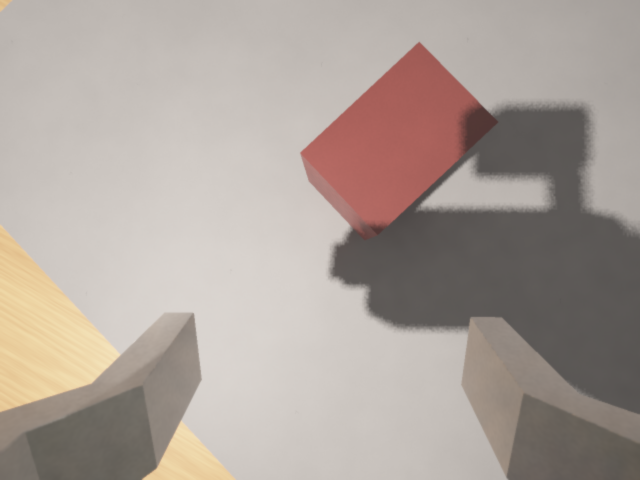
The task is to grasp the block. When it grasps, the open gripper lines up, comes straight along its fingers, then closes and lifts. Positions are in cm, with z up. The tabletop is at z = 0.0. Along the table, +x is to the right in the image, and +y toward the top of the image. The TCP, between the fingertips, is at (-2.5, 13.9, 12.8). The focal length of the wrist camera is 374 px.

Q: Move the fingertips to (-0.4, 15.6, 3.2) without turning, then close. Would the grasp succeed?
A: No.

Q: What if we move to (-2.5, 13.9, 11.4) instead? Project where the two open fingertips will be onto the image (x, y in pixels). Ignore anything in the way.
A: (216, 334) and (446, 338)

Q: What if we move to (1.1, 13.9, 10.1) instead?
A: (346, 326) and (554, 329)

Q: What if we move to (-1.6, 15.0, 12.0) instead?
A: (242, 298) and (488, 301)
